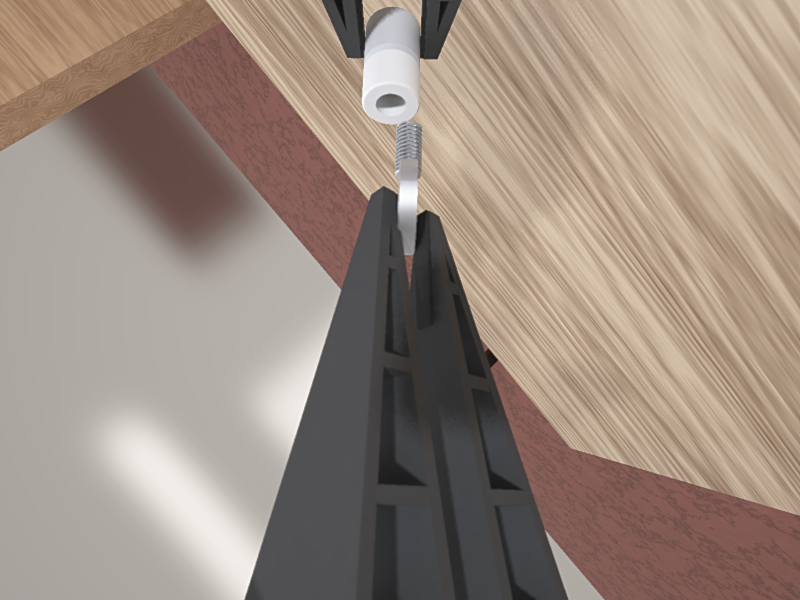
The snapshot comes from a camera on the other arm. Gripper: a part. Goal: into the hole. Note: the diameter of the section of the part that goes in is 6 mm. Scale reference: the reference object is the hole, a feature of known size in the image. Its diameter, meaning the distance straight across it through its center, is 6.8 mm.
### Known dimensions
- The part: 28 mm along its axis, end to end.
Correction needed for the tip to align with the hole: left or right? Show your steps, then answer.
Tip at [409, 128], hole at [391, 105]
Gap along the axis ≈ 3.3 mm
Pushed straight in, it lands at [409, 116]
Its miss has a component of 18.6 px right
Scale that way ≈ 4.45 px/mm
Offset = 18.6 / 4.45 = 4.2 mm
So: left
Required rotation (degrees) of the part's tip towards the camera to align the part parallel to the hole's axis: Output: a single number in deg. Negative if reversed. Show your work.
If it were straight, the part would be seen about 49° from end-on
It's seen about 55° from end-on
Its back end leans 55 - 49 = 6° away from the camera, so its tip points towards the camera
So: -6
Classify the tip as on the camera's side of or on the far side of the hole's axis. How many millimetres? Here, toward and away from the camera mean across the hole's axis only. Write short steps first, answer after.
Tip at [409, 128], hole at [391, 105]
Gap along the axis ≈ 3.3 mm
Pushed straight in, it lands at [409, 116]
Its miss has a component of 10.7 px away from the camera
Scale that way ≈ 3.23 px/mm
Offset = 10.7 / 3.23 = 3.3 mm
So: 3.3 mm to the far side
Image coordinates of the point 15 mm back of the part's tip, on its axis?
[407, 188]
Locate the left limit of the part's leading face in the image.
[396, 127]
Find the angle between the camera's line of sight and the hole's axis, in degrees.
47
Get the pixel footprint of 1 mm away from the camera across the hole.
3.3
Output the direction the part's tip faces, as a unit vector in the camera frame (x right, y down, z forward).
[0.03, -0.97, 0.26]
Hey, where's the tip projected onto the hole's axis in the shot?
[390, 117]
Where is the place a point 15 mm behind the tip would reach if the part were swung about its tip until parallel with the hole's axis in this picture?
[408, 184]
